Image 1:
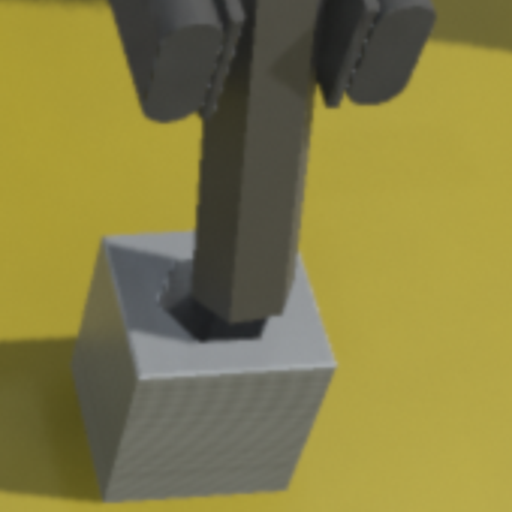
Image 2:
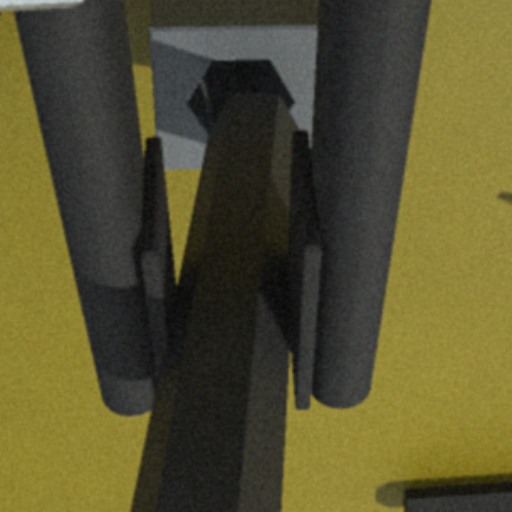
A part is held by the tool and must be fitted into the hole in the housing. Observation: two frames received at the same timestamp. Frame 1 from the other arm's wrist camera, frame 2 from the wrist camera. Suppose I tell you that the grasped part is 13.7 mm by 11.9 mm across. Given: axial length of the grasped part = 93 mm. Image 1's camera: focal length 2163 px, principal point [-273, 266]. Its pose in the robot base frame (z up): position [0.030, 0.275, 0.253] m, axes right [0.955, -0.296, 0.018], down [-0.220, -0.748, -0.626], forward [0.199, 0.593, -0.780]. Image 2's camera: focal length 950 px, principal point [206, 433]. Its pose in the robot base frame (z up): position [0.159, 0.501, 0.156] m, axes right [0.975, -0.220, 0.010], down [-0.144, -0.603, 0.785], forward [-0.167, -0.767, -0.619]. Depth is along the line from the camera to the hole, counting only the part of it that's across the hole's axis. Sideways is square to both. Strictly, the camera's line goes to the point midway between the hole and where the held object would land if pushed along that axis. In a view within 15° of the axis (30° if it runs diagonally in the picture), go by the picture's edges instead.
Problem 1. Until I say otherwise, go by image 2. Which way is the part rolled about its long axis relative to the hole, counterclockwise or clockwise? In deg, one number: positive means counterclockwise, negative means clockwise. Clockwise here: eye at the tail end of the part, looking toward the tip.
2
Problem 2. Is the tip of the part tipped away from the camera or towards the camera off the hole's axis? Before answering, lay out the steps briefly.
If it were straight, the part would be seen about 34° from end-on
It's seen about 26° from end-on
Its tail end leans 34 - 26 = 8° towards the camera, so its tip points away from the camera
=> Away
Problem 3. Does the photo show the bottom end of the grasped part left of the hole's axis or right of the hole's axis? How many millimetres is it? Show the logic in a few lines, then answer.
Tip at [255, 132], hole at [240, 103]
Gap along the axis ≈ 4.5 mm
Pushed straight in, it lands at [253, 114]
Its miss has a component of 12.4 px right
Scale that way ≈ 6.7 px/mm
Offset = 12.4 / 6.7 = 1.9 mm
=> 1.9 mm right
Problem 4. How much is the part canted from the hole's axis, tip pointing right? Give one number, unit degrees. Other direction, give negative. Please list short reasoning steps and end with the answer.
Tip at [255, 132]
50 mm back along its center line: [227, 340]
If it were straight, that would be at [273, 387]
The difference has a component of 41.5 px left
At about 8.93 px/mm, that's 41.5 / 8.93 = 4.6 mm
Its tail end leans asin(4.6 / 50) = 5° that way, so its tip points right
=> 5
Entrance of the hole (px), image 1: [217, 298]
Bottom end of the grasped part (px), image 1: [242, 287]
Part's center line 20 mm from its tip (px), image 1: [253, 171]
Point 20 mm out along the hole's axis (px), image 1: [248, 199]
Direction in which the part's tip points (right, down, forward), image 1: [0.10, 0.72, 0.69]
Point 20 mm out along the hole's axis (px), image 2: [245, 187]
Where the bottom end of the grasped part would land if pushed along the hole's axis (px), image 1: [235, 308]
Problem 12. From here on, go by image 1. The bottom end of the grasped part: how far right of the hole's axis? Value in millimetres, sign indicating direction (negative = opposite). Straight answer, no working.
2.7
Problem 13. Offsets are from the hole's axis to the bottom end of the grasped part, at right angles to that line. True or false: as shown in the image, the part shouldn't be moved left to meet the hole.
False
